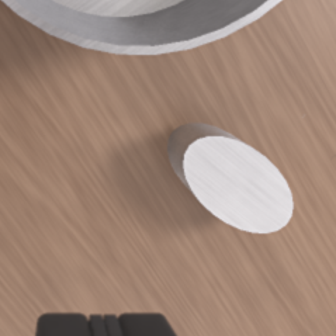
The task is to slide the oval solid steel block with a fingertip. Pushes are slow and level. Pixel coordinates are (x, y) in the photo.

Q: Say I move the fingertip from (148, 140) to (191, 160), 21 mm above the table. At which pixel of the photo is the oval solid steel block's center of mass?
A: (227, 176)

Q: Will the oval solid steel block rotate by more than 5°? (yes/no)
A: no
